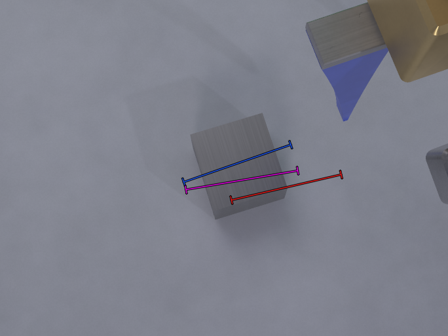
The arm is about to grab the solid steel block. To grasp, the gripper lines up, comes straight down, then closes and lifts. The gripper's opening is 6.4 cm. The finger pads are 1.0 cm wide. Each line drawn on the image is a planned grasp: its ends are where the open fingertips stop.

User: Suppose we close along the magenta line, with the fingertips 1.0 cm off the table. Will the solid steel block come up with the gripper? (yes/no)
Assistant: yes
